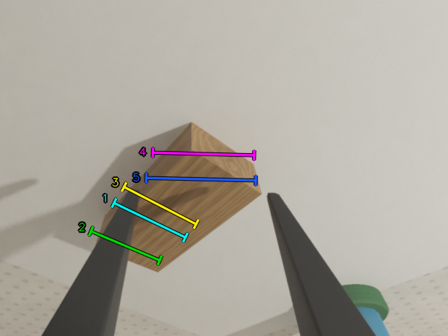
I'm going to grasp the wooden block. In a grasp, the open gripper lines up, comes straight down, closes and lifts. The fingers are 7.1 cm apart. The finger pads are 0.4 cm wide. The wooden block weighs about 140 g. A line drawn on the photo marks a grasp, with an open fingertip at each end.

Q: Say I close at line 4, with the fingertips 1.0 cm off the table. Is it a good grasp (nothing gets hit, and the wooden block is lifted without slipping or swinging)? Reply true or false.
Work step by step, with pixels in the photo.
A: Open fingertips: [152, 152] and [254, 155]
Way in: clear.
The fingers overlap it by 2.2 cm from their tips.
They meet a corner or a slope.
That's too steep for friction to hold.
Answer: false
